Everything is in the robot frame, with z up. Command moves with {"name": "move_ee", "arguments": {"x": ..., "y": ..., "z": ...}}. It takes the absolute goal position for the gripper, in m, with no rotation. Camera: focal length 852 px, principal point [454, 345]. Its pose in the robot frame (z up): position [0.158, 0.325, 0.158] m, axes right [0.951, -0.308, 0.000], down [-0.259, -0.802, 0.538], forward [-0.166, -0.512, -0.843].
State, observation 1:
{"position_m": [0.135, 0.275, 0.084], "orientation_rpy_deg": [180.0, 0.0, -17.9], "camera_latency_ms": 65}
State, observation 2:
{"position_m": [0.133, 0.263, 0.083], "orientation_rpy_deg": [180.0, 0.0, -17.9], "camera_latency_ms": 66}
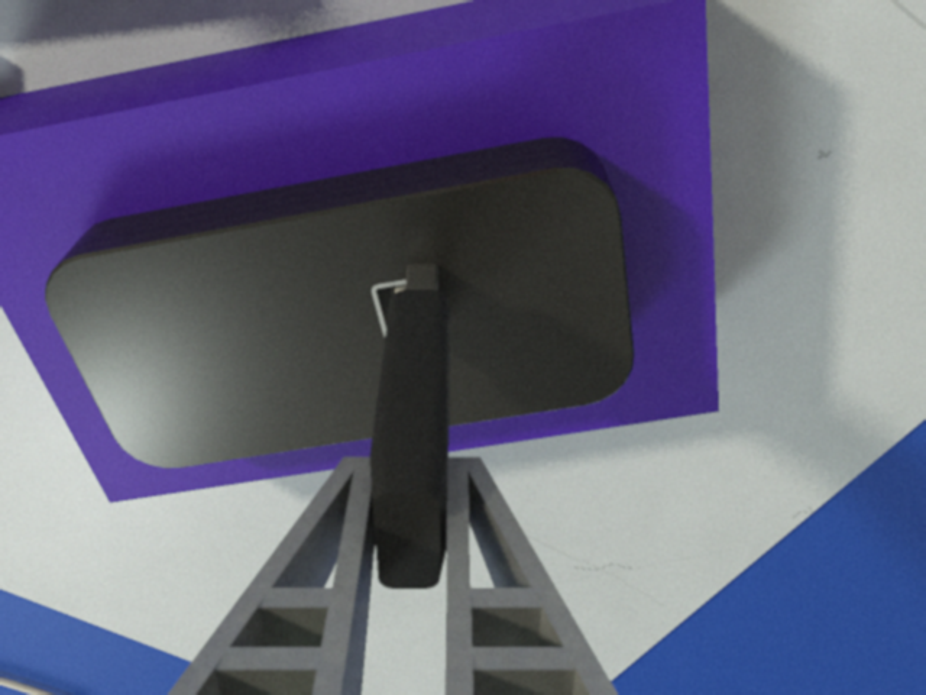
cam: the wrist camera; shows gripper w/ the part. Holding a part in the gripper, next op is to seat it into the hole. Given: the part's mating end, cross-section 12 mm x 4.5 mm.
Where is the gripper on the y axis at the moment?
0.263
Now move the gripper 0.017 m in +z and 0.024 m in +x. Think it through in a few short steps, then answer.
Now at [0.133, 0.263, 0.083]
Move by [0.024, 0.000, 0.017]
x: 0.133 + 0.024 = 0.157
y: 0.263 + 0.000 = 0.263
z: 0.083 + 0.017 = 0.100
Answer: {"name": "move_ee", "arguments": {"x": 0.157, "y": 0.263, "z": 0.100}}
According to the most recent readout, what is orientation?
[180.0, 0.0, -17.9]
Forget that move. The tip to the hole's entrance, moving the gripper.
{"name": "move_ee", "arguments": {"x": 0.128, "y": 0.260, "z": 0.083}}
